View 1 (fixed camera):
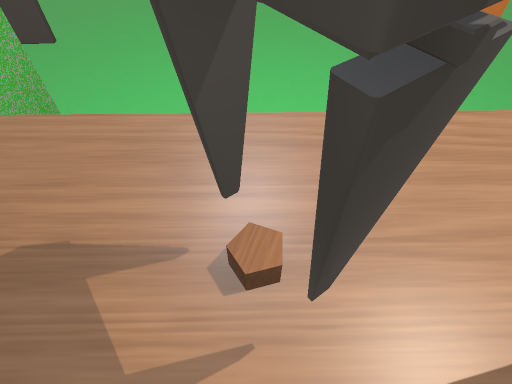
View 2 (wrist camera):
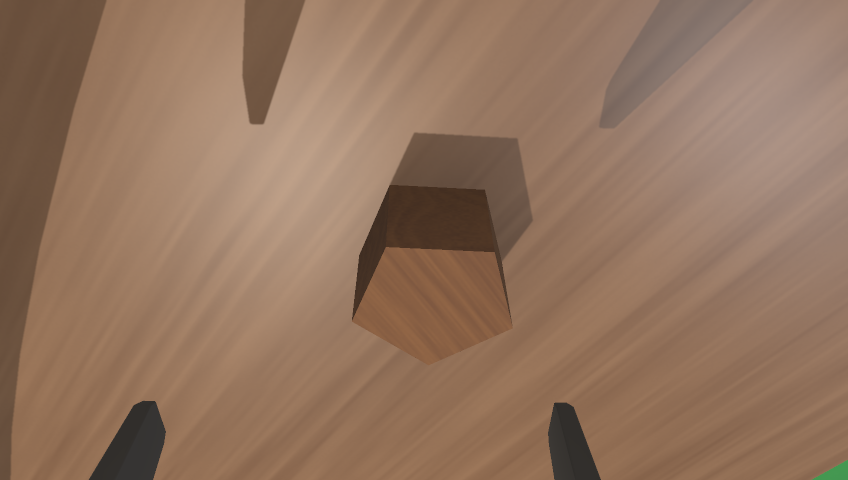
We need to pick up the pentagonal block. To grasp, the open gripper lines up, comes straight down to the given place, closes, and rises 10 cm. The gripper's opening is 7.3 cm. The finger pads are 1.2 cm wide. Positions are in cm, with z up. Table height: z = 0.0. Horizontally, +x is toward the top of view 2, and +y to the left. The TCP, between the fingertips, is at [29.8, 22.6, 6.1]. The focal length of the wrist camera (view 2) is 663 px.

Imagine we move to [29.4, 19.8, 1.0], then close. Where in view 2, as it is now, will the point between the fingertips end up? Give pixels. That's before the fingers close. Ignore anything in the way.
[483, 264]

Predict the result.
It's held firmly, and lifts cleanly.

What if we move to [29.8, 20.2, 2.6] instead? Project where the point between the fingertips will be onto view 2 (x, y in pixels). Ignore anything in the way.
[472, 294]

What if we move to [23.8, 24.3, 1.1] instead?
[323, 413]

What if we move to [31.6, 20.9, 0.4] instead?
[440, 177]

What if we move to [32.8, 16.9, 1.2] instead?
[623, 147]
